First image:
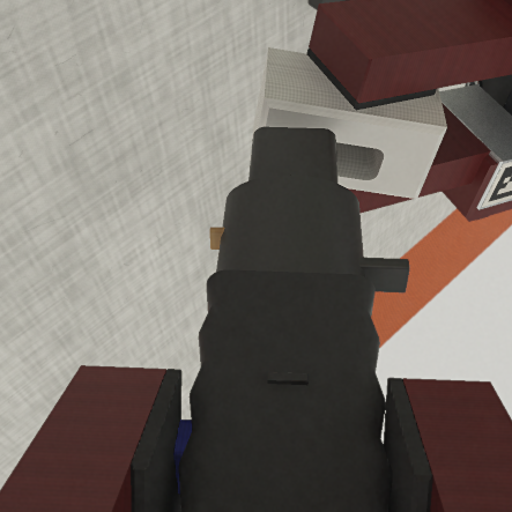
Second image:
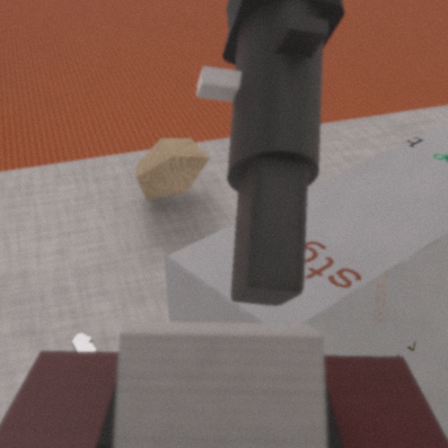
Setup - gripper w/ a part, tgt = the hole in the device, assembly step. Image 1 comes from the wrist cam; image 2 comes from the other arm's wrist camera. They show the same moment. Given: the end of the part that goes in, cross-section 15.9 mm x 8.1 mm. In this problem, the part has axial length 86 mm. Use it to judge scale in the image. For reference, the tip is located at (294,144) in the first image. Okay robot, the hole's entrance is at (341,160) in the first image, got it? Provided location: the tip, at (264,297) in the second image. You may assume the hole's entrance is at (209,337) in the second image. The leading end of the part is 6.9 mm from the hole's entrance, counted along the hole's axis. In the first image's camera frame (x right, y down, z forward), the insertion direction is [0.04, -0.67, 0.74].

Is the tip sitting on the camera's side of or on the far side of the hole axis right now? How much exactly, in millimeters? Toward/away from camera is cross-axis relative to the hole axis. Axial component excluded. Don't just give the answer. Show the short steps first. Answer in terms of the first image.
The first image: tip at (294,144), hole at (341,160)
The second image: tip at (264,297), hole at (209,337)
Let g be the gap along the axis, d the offset away from the first image's camera, and s the offset to the right in the first image
s ≈ -9.6 mm
In the first image it looks -3.7 mm out along the axis: 0.65 g + 0.76 d + 0.04 s = -3.7
In the second image it looks 5.9 mm out along the axis: 1.0 g + 0.02 d + 0.08 s = 5.9
Solving: g = 6.9 mm, d = -10.2 mm
Answer: Camera's side, 10.2 mm
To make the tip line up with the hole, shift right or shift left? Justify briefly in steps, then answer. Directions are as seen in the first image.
Tip at (294,144), hole at (341,160)
Gap along the axis ≈ 6.9 mm
Pushed straight in, it lands at (294,122)
Its miss has a component of 46.6 px left
Scale that way ≈ 4.86 px/mm
Offset = 46.6 / 4.86 = 9.6 mm
Answer: Right
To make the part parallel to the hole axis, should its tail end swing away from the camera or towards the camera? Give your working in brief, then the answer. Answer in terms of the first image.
If it were straight, the part would be seen about 39° from end-on
It's seen about 35° from end-on
Its tail end leans 39 - 35 = 4° towards the camera, so its tip points away from the camera
Answer: Away
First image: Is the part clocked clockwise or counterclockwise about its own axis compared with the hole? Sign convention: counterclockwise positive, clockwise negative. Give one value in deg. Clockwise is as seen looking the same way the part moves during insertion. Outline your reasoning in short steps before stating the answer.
Across its tip, its midline runs from (255,142) to (333,145)
Matched to the hole, that would run from (255,137) to (332,150)
So it's rolled about 9° counterclockwise
Answer: 9
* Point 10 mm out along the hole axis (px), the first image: (343,192)
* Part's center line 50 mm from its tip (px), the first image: (288,348)
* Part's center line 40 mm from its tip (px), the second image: (278,52)
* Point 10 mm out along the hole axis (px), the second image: (210,259)
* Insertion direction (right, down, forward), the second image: [-0.02, 0.95, -0.32]
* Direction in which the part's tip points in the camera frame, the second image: [-0.08, 0.94, -0.33]
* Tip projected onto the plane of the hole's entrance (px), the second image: (265,345)
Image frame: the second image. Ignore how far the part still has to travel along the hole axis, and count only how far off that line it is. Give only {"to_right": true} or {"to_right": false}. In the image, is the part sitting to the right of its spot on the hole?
{"to_right": true}
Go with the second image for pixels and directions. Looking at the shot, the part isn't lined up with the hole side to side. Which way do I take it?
Left
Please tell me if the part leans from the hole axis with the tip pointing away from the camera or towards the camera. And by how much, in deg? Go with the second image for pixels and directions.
Towards, 1 degree
